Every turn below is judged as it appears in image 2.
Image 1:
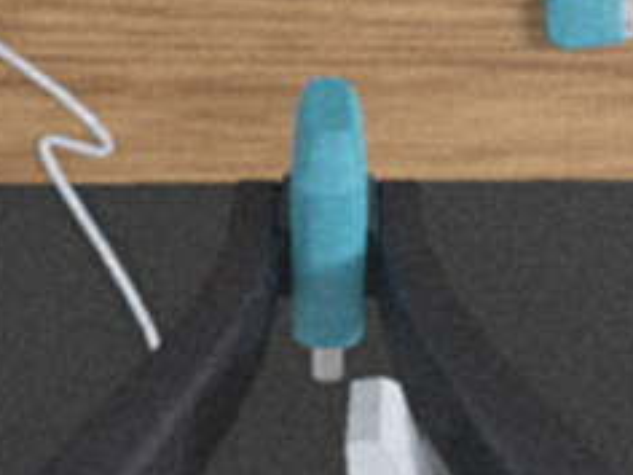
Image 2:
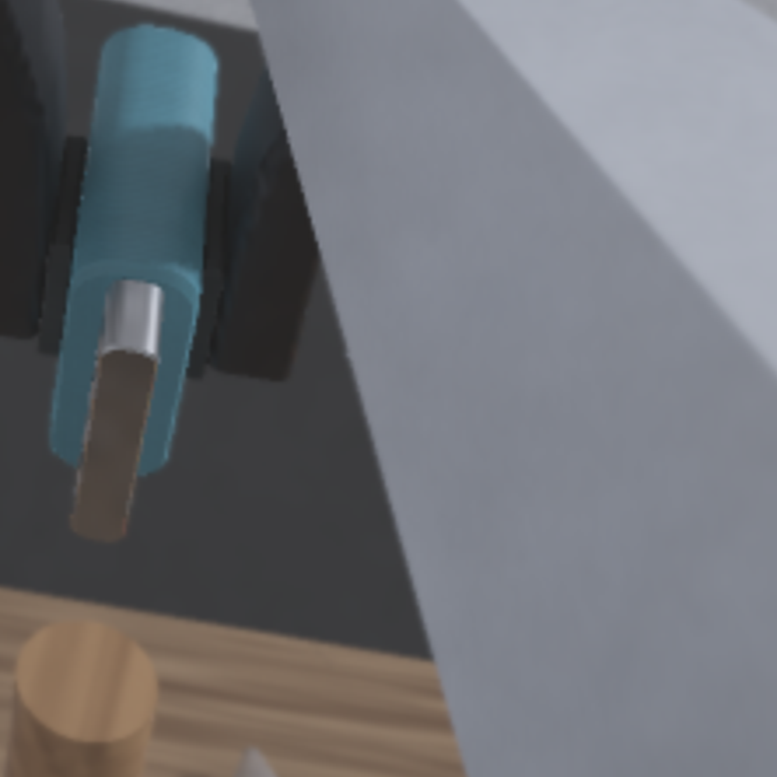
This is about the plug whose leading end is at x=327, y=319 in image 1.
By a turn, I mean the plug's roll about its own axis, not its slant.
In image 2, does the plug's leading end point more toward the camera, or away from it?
toward
